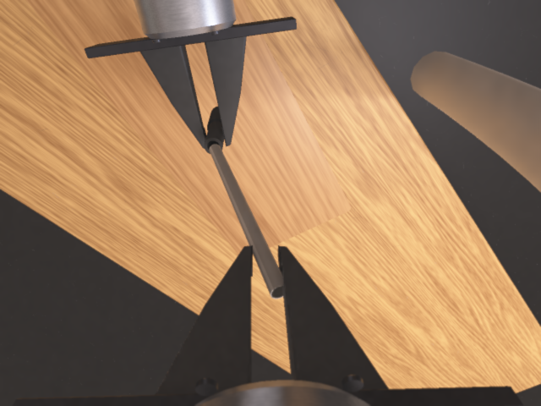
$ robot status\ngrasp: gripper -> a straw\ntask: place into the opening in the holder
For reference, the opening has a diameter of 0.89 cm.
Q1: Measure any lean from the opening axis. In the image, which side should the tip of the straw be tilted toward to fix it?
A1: Right
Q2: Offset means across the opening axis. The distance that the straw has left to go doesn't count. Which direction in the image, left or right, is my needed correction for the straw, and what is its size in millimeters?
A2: Left, 1 mm
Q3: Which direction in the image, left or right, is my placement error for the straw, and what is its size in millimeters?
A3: Right, 1 mm
